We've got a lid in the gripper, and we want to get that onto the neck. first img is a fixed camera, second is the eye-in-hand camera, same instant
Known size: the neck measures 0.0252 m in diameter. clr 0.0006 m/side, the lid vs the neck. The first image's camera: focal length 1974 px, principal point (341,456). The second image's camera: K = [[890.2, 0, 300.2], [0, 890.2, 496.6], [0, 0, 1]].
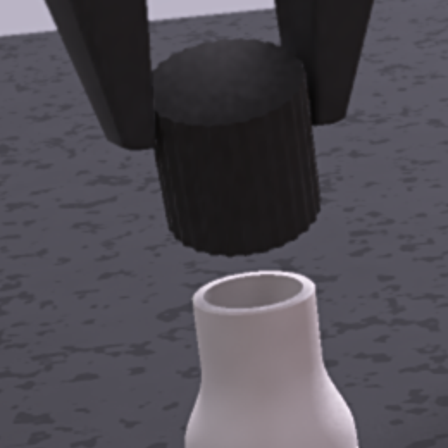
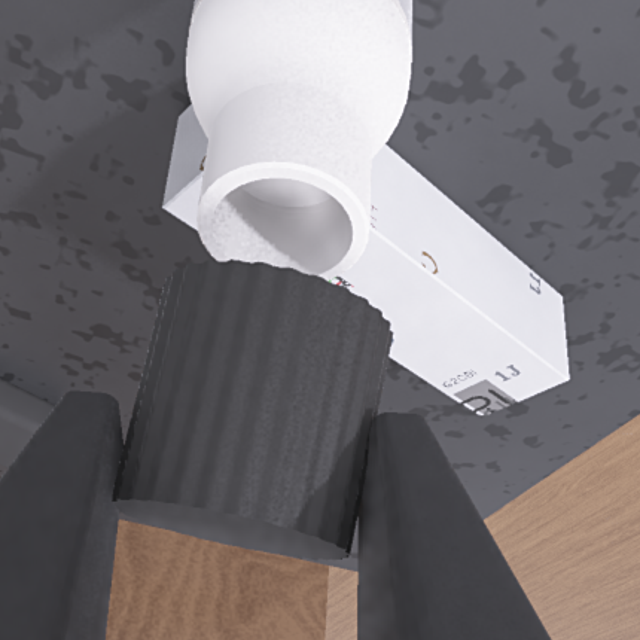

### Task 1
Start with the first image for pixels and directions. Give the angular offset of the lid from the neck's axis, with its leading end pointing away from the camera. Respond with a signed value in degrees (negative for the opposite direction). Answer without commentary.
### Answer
18

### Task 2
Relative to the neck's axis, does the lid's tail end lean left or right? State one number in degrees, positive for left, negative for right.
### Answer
2

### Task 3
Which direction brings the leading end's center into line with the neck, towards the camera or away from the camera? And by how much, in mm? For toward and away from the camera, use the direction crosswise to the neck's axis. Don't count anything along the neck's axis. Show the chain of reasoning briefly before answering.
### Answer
The first image: leading end at (244,210), neck at (253,291)
The second image: leading end at (278,315), neck at (282,232)
Let g be the gap along the axis, d the offset away from the first image's camera, and s the offset to the right in the first image
s ≈ 0.0 mm
In the first image it looks 16.3 mm out along the axis: 0.95 g + 0.32 d = 16.3
In the second image it looks 10.8 mm out along the axis: 0.73 g - 0.66 d + 0.18 s = 10.8
Solving: g = 16.5 mm, d = 1.9 mm
Answer: Towards, 1.9 mm
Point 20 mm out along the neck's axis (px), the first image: (242,196)
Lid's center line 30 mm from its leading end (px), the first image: (223,81)
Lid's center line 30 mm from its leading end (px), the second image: (230,530)
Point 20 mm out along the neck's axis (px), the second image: (271,344)
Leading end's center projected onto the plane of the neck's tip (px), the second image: (287,223)
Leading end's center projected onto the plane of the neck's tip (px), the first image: (253,287)
